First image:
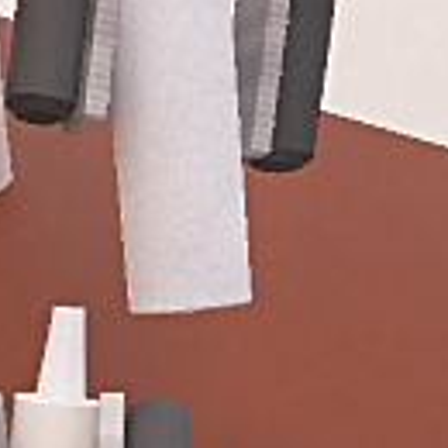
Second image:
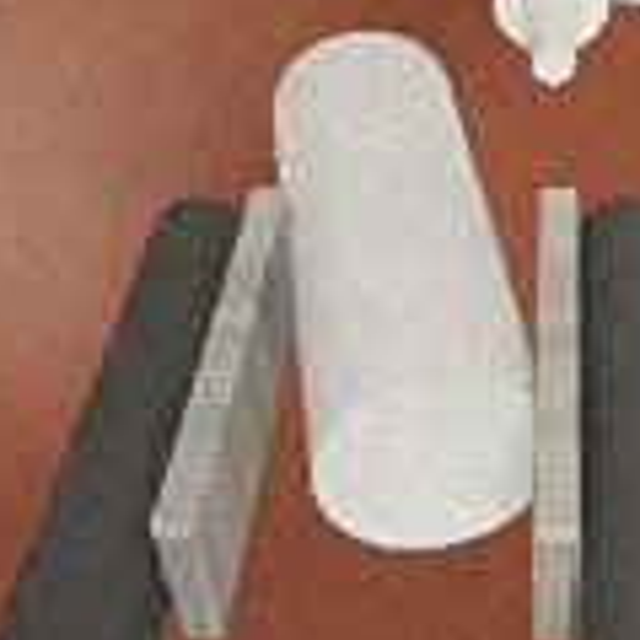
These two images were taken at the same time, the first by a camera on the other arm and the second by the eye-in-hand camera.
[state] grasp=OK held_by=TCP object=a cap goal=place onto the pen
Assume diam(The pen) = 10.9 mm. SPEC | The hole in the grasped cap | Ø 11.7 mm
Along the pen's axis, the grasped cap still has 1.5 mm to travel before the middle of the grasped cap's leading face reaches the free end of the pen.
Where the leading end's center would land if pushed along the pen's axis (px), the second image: (364, 96)
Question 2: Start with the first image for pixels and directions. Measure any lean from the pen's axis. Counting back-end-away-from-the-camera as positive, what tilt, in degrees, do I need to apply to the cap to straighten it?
5 degrees
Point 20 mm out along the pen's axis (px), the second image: (559, 220)
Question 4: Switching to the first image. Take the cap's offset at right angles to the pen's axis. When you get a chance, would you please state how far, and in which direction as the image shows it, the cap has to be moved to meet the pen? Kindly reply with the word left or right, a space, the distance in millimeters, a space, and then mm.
left 14 mm
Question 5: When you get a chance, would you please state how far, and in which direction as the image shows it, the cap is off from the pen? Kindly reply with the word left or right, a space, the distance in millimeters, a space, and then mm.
right 14 mm
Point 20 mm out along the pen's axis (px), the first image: (86, 121)
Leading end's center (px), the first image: (190, 307)
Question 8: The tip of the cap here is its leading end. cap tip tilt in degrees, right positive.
11
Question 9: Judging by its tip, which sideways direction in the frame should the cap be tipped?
Left
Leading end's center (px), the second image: (362, 107)
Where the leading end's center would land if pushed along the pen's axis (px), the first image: (188, 320)
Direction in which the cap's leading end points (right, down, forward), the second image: [-0.20, -0.57, 0.80]
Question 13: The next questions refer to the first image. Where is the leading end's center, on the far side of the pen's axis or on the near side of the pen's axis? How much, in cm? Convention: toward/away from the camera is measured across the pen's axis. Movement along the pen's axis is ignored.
0.8 cm to the far side
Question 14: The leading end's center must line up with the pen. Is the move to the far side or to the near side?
Near side
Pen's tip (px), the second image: (553, 65)
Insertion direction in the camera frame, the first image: [-0.10, 0.99, 0.08]
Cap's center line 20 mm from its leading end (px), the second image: (394, 261)
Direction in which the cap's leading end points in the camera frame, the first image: [0.09, 0.98, 0.15]
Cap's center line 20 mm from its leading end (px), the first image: (176, 132)
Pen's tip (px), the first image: (69, 307)
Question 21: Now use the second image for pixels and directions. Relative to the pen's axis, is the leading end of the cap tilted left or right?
Left
